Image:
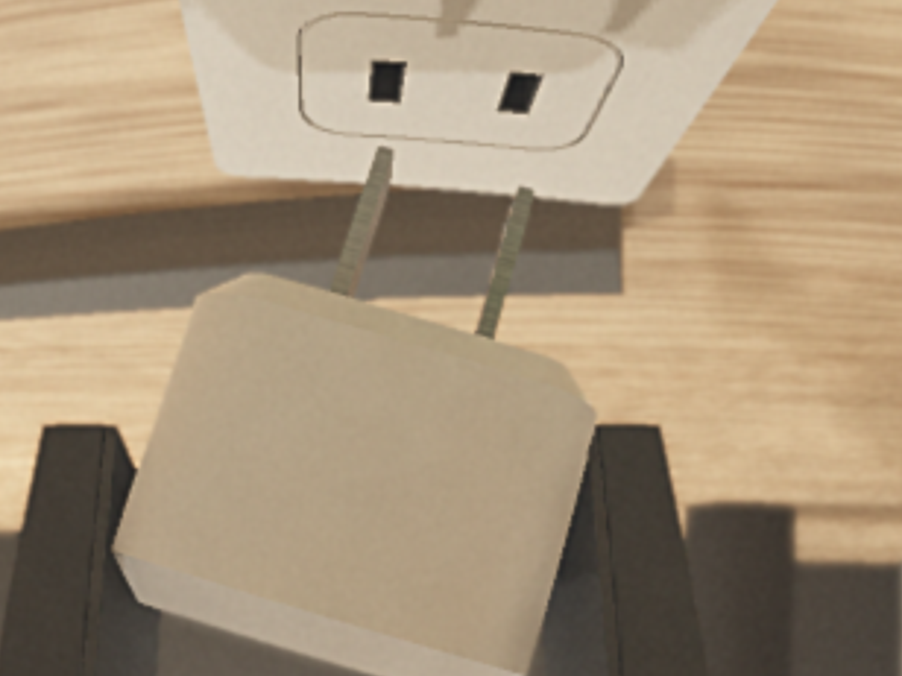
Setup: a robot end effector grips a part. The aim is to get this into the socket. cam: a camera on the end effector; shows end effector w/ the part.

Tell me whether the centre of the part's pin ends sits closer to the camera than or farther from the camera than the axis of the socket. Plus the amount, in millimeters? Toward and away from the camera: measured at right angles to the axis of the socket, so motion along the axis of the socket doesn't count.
closer, 2 mm

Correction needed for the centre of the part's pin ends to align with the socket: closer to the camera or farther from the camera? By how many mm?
farther, 2 mm

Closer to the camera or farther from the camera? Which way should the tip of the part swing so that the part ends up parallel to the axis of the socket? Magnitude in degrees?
closer, 1°

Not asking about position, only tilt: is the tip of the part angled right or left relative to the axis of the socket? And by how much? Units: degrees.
right, 14°

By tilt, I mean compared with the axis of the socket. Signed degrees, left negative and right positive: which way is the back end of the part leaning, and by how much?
-14°

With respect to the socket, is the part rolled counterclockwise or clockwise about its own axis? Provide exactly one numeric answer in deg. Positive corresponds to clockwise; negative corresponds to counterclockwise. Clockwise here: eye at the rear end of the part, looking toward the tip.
-2

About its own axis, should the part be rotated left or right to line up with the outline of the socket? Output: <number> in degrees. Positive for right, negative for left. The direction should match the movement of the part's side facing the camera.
+2
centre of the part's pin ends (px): (454, 179)
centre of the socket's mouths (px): (453, 87)
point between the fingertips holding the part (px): (351, 483)
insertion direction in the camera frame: [0.06, -0.99, 0.13]
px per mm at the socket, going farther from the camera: 5.2
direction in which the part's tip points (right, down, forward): [0.29, -0.95, 0.13]
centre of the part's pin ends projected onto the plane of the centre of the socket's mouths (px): (456, 78)
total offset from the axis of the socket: 2 mm
